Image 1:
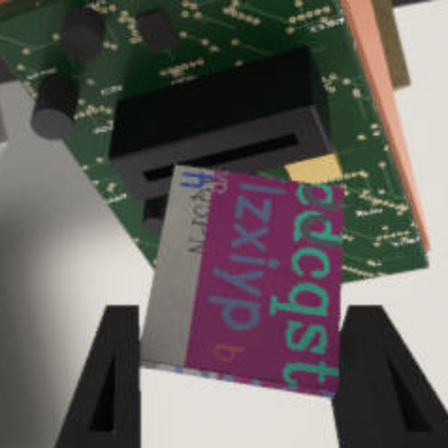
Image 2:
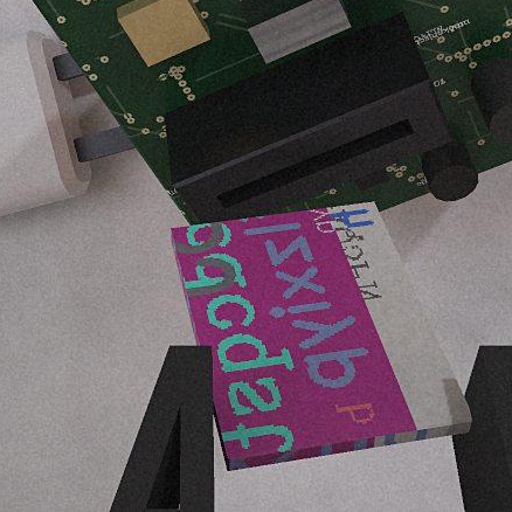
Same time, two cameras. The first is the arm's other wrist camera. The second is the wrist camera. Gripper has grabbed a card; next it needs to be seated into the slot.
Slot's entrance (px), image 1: (218, 158)
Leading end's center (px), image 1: (258, 179)
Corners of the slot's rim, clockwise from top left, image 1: (141, 172), (294, 132), (299, 144), (148, 182)
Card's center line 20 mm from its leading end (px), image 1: (244, 296)
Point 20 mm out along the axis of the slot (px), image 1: (215, 264)
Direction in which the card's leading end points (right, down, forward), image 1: [0.18, -0.76, 0.63]
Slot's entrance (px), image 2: (313, 164)
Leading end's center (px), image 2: (273, 220)
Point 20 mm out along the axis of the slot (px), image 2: (345, 291)
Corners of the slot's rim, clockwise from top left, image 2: (215, 196), (407, 118), (414, 132), (224, 209)
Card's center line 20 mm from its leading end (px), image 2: (318, 350)
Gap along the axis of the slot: 6 mm
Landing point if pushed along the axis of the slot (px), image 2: (265, 183)
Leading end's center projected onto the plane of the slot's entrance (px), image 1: (257, 149)
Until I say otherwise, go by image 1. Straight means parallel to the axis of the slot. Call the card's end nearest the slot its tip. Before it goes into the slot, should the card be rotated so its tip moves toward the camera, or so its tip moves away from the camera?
It should be rotated so its tip moves away from the camera.
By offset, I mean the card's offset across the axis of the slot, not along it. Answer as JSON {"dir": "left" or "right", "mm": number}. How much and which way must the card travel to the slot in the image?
{"dir": "left", "mm": 6}
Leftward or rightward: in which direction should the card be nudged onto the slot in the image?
Leftward
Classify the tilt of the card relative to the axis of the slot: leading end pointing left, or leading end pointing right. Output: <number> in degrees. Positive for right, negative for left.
5.4
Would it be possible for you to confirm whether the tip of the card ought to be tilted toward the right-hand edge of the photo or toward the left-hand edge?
It ought to be tilted toward the left-hand edge.
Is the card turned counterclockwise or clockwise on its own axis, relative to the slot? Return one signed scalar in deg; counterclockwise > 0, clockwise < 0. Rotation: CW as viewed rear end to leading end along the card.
-25.2
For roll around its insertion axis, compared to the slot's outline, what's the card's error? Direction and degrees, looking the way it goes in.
Clockwise 25.2°
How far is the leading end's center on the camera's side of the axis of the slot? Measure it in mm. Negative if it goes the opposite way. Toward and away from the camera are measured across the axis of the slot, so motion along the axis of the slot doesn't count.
2
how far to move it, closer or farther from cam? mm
farther, 2 mm
